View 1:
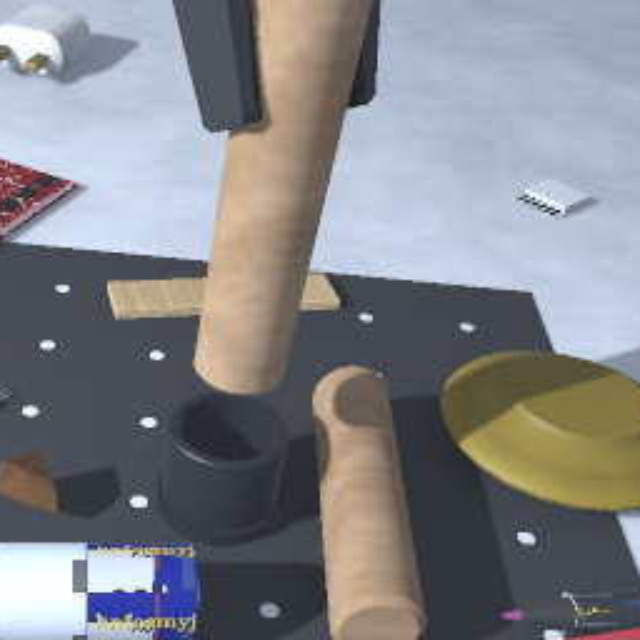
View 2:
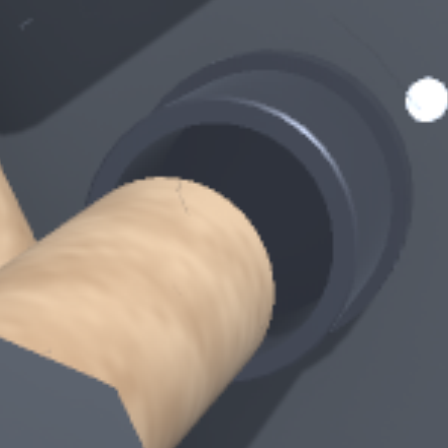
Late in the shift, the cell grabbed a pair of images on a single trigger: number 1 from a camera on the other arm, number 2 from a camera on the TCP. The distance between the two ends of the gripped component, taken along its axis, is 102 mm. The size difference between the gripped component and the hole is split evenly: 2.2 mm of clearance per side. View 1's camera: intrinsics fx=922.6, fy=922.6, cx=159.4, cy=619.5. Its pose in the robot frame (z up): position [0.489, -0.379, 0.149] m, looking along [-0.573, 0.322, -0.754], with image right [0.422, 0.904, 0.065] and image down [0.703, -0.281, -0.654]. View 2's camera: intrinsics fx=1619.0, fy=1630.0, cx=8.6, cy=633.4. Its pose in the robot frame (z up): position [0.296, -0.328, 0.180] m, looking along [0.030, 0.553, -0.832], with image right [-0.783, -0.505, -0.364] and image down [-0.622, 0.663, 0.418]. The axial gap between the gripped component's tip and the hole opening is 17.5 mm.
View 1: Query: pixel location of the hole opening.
(228, 427)
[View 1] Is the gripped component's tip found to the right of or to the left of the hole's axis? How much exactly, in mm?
right, 0.3 mm
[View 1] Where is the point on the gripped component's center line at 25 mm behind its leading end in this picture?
(254, 286)
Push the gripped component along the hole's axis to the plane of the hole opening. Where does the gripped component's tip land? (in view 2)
(213, 248)
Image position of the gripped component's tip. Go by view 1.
(237, 374)
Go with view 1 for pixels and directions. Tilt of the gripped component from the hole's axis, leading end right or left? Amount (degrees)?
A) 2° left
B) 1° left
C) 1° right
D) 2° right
A
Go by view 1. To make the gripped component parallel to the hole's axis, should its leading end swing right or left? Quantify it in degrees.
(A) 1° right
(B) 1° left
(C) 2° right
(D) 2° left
C
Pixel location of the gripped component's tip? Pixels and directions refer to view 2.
(172, 283)
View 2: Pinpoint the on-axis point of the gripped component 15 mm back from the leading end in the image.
(128, 323)
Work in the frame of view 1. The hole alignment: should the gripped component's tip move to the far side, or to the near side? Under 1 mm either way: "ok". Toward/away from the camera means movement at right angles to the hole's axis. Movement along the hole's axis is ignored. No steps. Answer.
ok
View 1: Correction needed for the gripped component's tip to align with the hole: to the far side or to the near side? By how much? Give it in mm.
near side, 0.2 mm
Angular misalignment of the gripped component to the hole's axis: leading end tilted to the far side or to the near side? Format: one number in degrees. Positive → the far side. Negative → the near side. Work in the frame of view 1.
-1
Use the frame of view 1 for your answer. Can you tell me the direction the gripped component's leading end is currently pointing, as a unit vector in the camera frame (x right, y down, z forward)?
[-0.11, 0.67, 0.74]
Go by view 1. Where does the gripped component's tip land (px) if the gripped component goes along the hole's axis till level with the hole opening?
(229, 427)
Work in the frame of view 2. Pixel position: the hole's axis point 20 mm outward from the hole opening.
(167, 286)
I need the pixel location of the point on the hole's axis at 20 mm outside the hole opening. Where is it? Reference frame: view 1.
(237, 366)
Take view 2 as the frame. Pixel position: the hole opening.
(215, 246)
